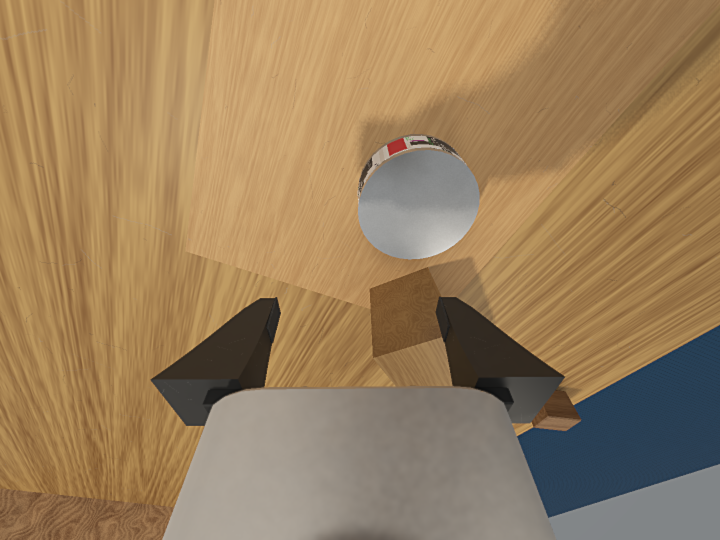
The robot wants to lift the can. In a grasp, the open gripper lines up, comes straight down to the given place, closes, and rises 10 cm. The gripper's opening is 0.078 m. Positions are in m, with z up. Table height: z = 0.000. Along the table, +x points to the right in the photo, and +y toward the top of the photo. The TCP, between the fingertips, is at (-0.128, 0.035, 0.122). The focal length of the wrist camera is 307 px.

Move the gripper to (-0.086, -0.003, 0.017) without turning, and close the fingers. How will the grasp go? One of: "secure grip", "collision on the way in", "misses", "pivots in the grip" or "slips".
slips
